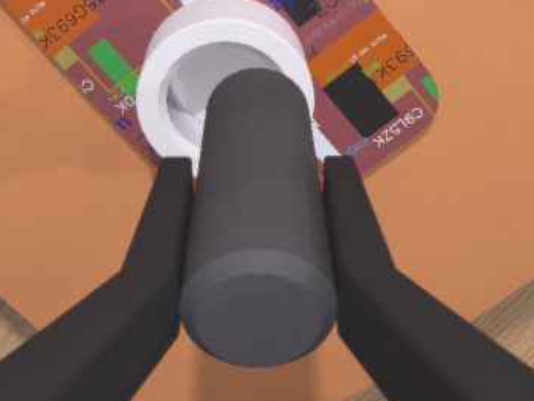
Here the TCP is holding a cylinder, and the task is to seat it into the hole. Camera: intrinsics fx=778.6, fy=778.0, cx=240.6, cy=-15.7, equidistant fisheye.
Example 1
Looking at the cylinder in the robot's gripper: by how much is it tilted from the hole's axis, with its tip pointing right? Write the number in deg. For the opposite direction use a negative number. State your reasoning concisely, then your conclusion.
Tip at [257, 110]
50 mm back along its center line: [258, 275]
If it were straight, that would be at [272, 270]
The difference has a component of 14.5 px left
At about 7.9 px/mm, that's 14.5 / 7.9 = 1.8 mm
Its rear end leans asin(1.8 / 50) = 2° that way, so its tip points right
Answer: 2
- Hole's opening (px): [225, 104]
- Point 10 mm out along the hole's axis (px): [225, 127]
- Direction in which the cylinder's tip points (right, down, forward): [0.02, -0.27, 0.96]
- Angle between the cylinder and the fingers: 0 degrees
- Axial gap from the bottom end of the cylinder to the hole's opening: 3.7 mm
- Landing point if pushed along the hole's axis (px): [256, 102]
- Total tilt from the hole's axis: 2 degrees
